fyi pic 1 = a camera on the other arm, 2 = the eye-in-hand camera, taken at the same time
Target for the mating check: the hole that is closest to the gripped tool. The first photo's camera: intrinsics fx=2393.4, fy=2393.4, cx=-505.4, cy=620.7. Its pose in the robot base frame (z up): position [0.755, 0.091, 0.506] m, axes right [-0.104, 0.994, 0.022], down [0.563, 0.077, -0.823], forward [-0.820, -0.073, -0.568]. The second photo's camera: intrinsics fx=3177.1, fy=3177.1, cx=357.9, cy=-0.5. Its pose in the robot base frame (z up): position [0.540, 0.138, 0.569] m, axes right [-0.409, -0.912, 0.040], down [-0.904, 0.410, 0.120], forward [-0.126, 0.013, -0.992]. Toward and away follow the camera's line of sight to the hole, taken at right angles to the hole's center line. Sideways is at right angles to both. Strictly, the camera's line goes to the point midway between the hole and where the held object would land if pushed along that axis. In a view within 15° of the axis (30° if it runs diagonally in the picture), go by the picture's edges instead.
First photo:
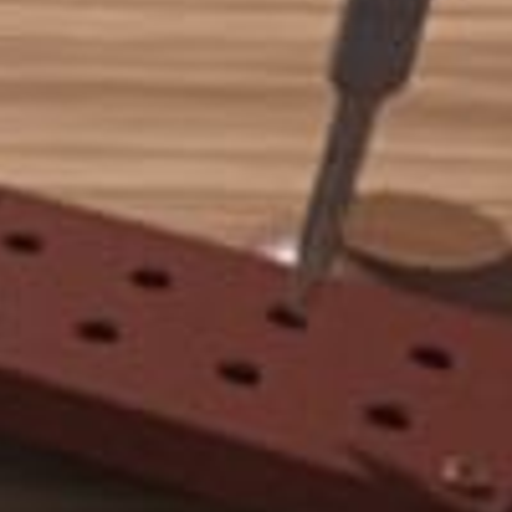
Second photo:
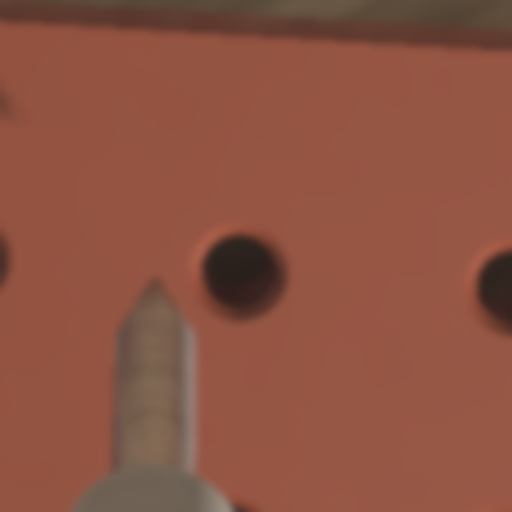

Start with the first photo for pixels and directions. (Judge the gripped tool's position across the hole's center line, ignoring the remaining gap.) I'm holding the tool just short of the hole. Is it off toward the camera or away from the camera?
It's off toward the camera.
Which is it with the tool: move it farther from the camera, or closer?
Move it farther from the camera, 2.3 mm.
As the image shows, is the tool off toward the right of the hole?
Yes
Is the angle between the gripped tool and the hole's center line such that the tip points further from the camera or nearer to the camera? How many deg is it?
18° nearer
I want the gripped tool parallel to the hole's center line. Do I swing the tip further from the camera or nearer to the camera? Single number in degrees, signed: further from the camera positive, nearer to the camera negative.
18
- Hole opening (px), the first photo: [242, 373]
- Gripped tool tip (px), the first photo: [298, 317]
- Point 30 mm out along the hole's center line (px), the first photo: [297, 129]
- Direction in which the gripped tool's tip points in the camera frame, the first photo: [-0.17, 0.93, 0.31]
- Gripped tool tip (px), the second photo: [155, 281]
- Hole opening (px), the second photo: [238, 273]
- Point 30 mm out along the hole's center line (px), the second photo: [240, 389]
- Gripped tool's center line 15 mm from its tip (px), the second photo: [153, 417]
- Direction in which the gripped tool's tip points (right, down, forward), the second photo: [-0.05, -0.42, 0.91]
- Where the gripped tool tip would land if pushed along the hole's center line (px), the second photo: [159, 250]
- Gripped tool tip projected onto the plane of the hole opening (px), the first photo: [281, 389]
